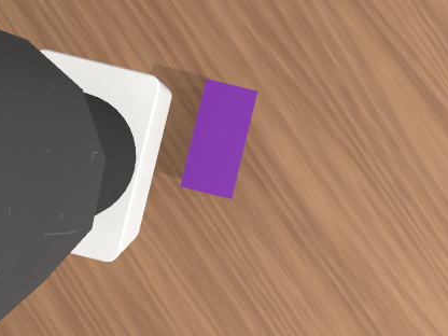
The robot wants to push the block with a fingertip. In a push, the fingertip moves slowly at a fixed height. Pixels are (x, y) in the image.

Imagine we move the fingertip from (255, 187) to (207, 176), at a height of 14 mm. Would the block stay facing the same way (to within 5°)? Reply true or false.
false
